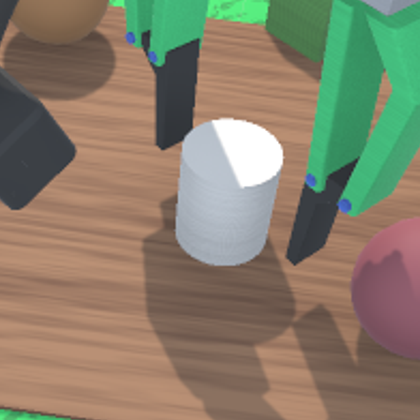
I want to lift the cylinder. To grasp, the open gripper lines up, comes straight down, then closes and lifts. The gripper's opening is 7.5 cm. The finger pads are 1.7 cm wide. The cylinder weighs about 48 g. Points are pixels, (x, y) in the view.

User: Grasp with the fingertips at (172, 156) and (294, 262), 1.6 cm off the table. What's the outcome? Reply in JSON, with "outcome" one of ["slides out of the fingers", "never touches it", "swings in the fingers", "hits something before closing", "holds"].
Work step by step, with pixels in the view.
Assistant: Way in: clear.
The fingers overlap it by 2.9 cm from their tips.
Width at the pads: 3.8 cm
Once gripped, the pads press on it head-on.
Weight: about 48 g
Center of mass: (226, 193), 0.1 cm horizontally from the middle of where it's gripped
The pads can hold that.
Answer: {"outcome": "holds"}
